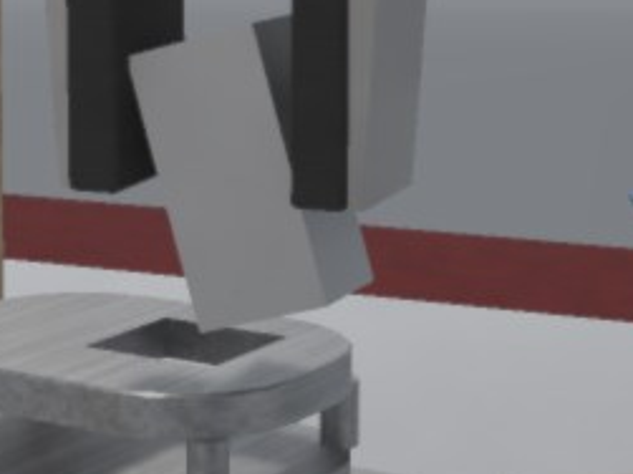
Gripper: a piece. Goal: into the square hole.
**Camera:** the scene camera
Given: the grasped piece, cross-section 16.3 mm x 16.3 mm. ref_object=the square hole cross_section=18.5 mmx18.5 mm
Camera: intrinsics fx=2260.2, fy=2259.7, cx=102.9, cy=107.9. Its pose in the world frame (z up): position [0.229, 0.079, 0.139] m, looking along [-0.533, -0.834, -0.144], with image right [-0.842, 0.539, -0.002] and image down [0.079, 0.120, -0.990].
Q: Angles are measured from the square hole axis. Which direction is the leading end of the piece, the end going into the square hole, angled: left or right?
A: right

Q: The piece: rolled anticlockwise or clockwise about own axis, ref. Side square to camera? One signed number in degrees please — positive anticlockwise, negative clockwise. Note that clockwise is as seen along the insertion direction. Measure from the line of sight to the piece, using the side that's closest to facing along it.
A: -23

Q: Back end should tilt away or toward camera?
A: toward

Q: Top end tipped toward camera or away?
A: away

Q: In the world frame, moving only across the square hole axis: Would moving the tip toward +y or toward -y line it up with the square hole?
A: -y

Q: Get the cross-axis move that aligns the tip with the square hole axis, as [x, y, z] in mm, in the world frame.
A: [1.4, -18.7, 0.0]

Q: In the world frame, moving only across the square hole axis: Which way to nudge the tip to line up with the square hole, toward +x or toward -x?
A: +x

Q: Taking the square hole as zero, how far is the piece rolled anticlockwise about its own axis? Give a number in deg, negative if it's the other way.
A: 9

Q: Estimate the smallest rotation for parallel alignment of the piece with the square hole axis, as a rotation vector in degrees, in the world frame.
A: [-15, -8, 0]

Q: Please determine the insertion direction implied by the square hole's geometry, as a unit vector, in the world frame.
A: [0.00, 0.00, -1.00]

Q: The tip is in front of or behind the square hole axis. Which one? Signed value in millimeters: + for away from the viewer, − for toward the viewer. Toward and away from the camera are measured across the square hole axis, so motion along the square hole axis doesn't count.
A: -14.3

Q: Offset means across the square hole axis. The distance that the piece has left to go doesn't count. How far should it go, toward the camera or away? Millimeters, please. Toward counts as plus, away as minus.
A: -14.3 mm

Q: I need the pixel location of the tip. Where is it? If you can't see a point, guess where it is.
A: (288, 306)

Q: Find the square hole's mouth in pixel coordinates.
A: (187, 341)

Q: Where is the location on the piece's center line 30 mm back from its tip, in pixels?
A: (222, 60)

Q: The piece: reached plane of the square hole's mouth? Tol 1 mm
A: no

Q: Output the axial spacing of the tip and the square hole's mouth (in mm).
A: 8.0 mm

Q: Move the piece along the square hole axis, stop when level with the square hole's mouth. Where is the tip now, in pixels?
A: (287, 372)

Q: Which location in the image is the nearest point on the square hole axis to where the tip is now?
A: (187, 278)

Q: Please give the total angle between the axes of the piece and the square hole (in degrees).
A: 17 degrees
